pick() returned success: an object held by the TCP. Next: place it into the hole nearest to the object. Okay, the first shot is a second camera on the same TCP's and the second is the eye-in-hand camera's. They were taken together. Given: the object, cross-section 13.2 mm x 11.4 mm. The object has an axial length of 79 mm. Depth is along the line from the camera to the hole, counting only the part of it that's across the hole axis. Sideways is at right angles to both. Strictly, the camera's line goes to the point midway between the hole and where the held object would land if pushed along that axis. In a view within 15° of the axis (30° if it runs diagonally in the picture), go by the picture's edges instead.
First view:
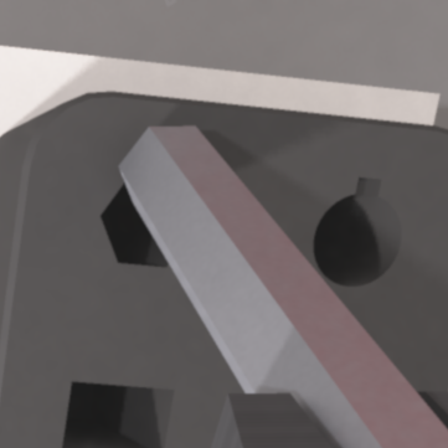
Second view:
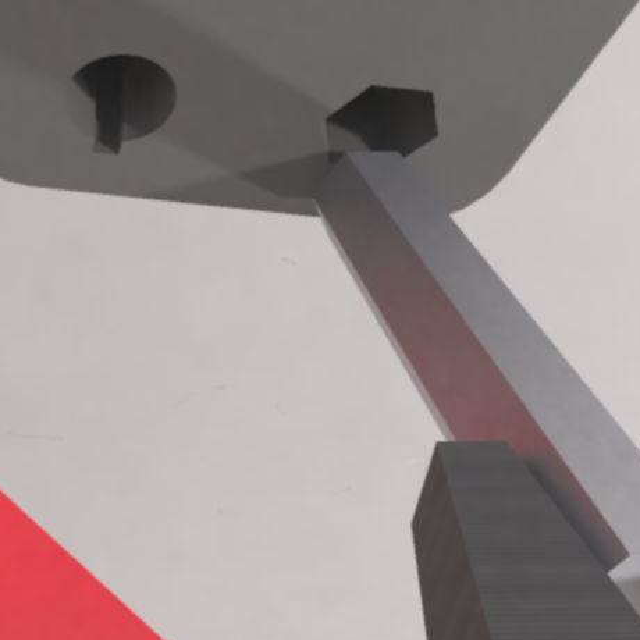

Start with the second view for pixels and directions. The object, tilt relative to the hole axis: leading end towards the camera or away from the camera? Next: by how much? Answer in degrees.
24° away
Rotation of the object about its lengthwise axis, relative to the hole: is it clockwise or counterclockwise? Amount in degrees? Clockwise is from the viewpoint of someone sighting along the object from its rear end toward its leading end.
7° counterclockwise
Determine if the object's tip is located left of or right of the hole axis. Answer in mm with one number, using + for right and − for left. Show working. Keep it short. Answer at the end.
Leading end at (362, 195), hole at (379, 129)
Gap along the axis ≈ 3.9 mm
Pushed straight in, it lands at (359, 172)
Its miss has a component of 24.3 px left
Scale that way ≈ 8.37 px/mm
Offset = 24.3 / 8.37 = 2.9 mm
Answer: -2.9
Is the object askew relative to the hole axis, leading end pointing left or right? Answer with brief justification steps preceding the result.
Leading end at (362, 195)
50 mm back along its center line: (504, 403)
If it were straight, that would be at (399, 546)
The difference has a component of 113.6 px right
At about 10.49 px/mm, that's 113.6 / 10.49 = 10.8 mm
Its rear end leans asin(10.8 / 50) = 12° that way, so its leading end points left
Answer: left
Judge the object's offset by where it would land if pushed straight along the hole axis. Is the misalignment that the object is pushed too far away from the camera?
Yes
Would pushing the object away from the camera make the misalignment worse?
Yes
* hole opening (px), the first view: (149, 220)
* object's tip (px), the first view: (163, 165)
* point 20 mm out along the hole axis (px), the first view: (208, 215)
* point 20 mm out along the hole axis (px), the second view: (394, 258)
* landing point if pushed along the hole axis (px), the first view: (153, 168)
